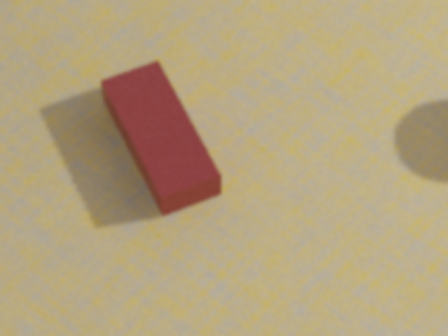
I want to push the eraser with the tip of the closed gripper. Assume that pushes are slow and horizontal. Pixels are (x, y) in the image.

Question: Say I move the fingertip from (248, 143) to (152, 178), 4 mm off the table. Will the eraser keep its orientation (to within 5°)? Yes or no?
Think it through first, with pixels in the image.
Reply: In the image, it goes mostly left.
The center of mass is at (160, 136).
The push's line passes below the center of mass.
Pushing left, below the center of mass, turns it clockwise.
Answer: No
